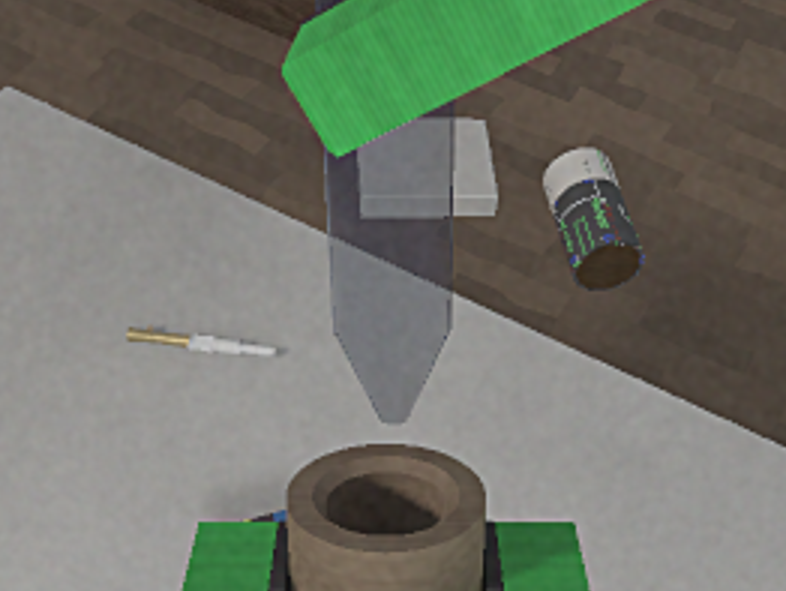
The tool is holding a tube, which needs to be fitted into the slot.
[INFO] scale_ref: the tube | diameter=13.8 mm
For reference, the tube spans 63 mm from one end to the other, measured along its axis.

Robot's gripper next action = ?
Move the tube 1.0 mm left and 5.0 mm to the near side. Then guide it straight in.
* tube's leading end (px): (393, 417)
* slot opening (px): (386, 493)
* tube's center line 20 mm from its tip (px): (390, 264)
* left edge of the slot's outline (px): (324, 493)
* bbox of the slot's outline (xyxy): [324, 462, 447, 528]
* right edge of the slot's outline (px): (447, 493)
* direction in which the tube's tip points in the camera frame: [0.02, 0.85, 0.53]
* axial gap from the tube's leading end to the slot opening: 7.8 mm
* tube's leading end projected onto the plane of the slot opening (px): (393, 472)
